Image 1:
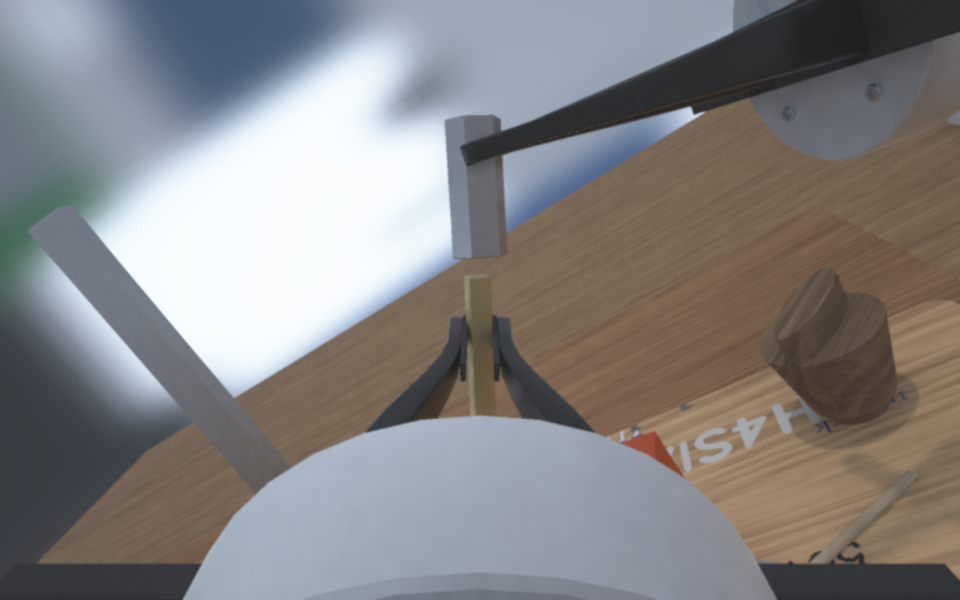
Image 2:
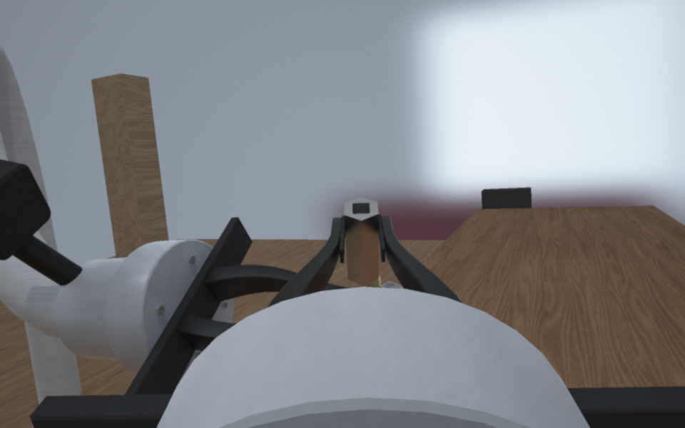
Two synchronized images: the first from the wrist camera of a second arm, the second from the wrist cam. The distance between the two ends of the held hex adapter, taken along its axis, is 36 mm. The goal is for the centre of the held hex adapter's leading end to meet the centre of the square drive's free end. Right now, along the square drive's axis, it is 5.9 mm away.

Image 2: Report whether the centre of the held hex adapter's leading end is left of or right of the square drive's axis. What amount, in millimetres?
Left, 4.3 mm

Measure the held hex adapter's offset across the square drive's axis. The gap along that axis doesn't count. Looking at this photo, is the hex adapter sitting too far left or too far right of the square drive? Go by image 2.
It's sitting too far left.
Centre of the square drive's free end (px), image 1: (477, 276)
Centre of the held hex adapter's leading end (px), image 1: (480, 256)
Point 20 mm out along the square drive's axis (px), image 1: (474, 203)
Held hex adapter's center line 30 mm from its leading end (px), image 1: (474, 142)
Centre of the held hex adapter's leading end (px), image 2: (363, 273)
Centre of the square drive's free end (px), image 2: (373, 281)
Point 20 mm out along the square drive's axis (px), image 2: (370, 248)
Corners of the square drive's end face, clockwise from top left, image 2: (366, 277), (380, 276), (381, 286), (366, 287)
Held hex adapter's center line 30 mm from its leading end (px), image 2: (361, 220)
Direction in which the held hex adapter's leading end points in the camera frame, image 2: [0.05, 0.78, 0.62]
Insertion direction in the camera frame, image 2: [0.11, 0.78, 0.62]
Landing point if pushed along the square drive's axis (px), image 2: (364, 282)
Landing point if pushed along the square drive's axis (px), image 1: (481, 278)
